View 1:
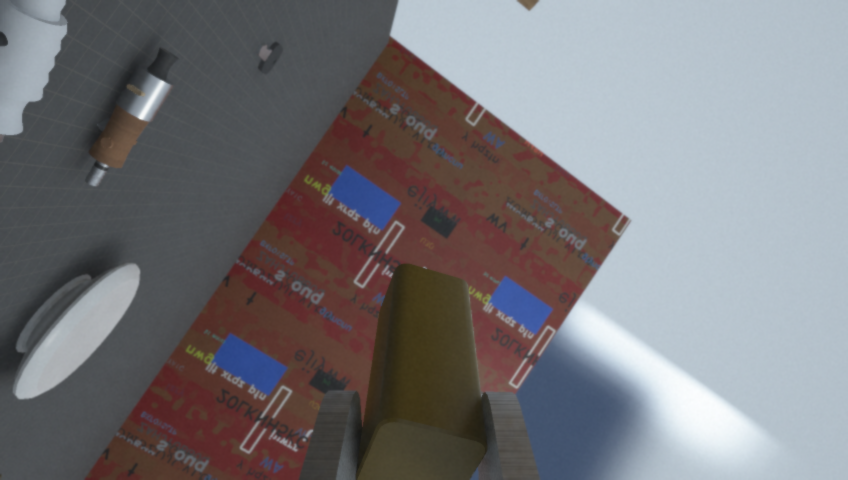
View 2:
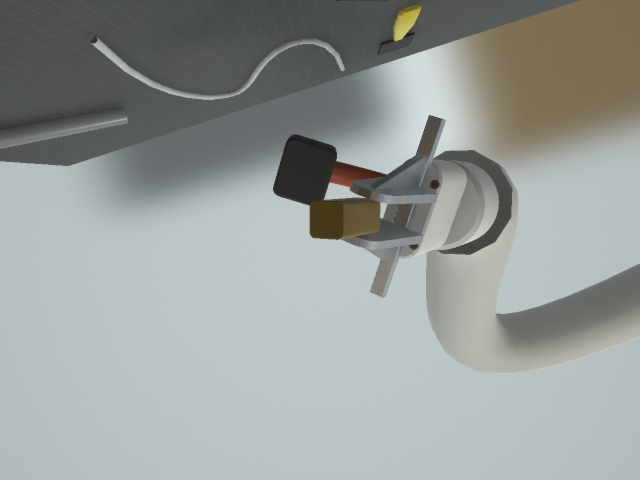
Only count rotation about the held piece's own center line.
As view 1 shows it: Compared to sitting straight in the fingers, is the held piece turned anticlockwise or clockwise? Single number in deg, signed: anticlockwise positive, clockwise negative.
-18
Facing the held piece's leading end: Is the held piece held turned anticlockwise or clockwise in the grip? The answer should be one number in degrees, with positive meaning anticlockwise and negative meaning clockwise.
+18
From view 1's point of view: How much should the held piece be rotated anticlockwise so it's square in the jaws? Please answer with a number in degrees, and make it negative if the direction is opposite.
+18
